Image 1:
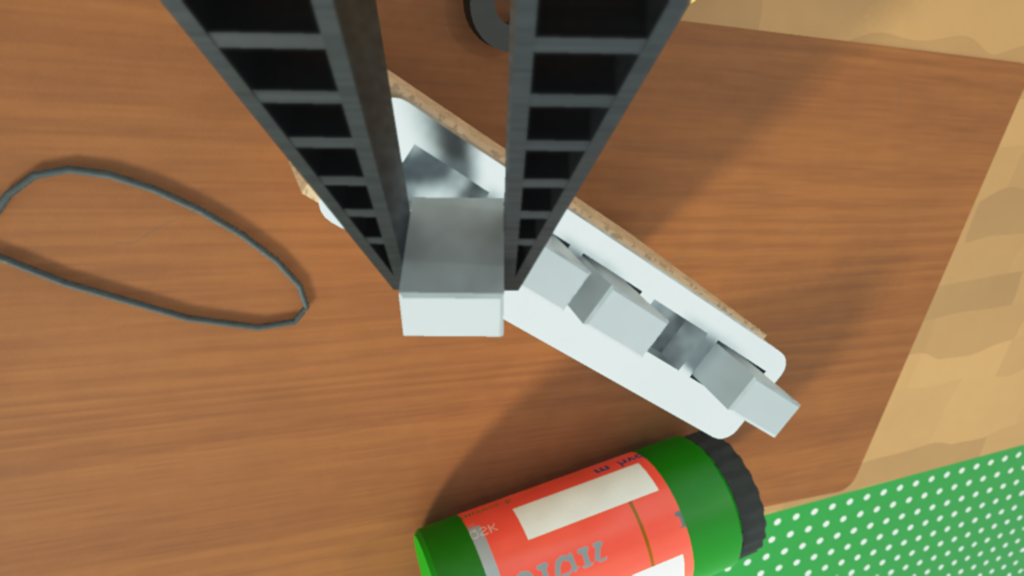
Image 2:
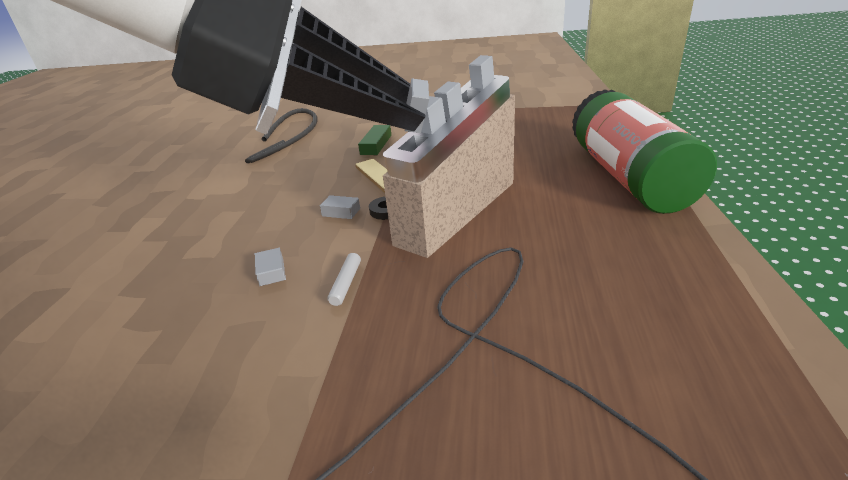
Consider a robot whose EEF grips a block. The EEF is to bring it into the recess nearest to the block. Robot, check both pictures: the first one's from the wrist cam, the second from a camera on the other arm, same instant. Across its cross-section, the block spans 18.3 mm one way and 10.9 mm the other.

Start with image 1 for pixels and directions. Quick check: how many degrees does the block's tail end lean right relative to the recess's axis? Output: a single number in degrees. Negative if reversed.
-13
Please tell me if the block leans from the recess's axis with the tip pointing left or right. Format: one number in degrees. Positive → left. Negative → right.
-13
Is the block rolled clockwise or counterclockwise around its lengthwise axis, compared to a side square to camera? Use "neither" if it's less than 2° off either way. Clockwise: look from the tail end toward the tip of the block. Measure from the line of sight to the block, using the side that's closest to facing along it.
counterclockwise
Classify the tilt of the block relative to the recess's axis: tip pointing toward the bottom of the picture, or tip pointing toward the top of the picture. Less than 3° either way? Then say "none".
up
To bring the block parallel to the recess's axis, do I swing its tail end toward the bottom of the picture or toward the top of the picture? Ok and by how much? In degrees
up, 21°
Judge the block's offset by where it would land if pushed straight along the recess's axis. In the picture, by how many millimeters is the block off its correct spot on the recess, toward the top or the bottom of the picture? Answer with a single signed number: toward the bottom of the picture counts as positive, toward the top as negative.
+1.9 mm
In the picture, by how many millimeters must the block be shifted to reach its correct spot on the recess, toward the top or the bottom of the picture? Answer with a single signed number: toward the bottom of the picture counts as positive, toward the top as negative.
-1.9 mm
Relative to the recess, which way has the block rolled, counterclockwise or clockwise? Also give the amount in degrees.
counterclockwise, 37°
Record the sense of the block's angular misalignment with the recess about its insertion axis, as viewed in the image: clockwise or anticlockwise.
anticlockwise
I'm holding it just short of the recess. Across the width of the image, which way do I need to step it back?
To the left.
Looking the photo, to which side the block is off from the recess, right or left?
Right
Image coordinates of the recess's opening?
[437, 192]
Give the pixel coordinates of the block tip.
[458, 216]
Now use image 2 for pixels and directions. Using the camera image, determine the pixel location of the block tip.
[412, 123]
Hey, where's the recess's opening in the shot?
[413, 143]
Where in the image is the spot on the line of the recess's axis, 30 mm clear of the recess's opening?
[404, 102]
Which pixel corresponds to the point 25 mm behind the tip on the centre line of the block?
[419, 93]
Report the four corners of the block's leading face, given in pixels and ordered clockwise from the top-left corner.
[405, 114], [418, 116], [419, 133], [405, 131]
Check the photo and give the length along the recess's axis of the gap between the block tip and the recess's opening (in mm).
13.2 mm
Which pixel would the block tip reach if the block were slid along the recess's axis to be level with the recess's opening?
[415, 140]
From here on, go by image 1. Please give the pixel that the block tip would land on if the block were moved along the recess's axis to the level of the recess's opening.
[447, 200]
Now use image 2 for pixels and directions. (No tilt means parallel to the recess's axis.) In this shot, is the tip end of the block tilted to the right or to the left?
It's tilted to the left.
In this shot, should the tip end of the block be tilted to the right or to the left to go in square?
It should be tilted to the right.
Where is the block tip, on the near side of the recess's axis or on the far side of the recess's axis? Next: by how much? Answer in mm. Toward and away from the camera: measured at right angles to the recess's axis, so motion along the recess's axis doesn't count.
far side, 2.2 mm
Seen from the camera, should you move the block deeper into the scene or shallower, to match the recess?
Shallower
